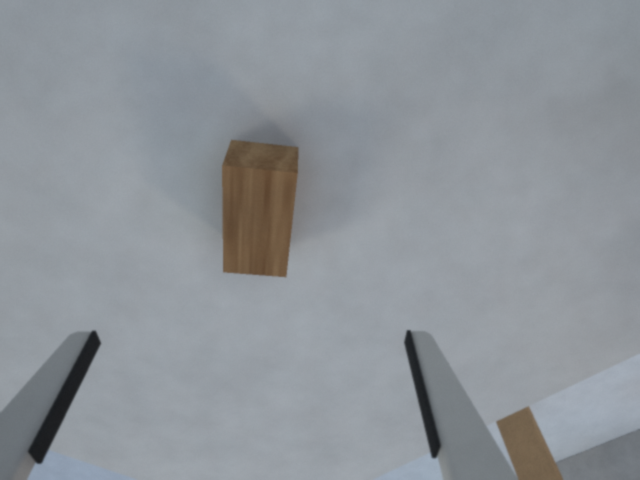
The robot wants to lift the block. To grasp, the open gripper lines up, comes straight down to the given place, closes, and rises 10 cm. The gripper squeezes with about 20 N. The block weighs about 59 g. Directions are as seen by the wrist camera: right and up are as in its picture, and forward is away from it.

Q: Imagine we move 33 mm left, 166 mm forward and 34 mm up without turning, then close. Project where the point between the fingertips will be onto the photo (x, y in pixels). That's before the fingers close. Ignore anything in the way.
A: (242, 216)

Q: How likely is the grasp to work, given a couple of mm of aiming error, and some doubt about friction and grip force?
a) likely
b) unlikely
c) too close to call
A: a

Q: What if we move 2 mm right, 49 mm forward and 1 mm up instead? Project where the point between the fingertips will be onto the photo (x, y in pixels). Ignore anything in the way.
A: (284, 299)

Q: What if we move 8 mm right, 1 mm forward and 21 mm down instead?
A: (291, 432)

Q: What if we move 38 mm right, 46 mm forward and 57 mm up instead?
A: (394, 126)

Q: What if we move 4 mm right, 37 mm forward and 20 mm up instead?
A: (288, 239)
